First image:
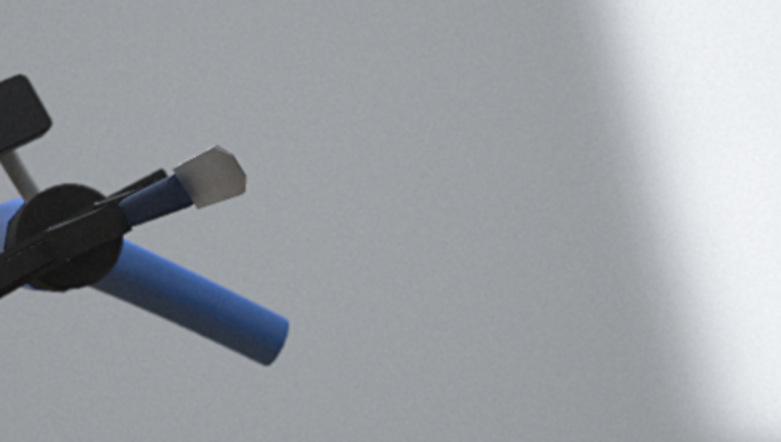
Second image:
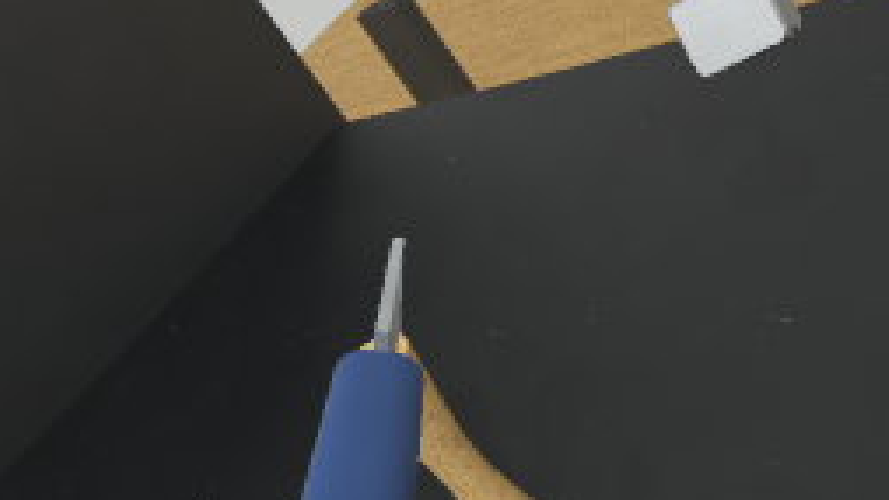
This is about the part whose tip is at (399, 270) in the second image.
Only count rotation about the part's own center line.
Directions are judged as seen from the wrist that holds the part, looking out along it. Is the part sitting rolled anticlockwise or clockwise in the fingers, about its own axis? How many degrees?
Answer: Clockwise, 4.0 degrees
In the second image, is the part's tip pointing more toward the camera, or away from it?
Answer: Away
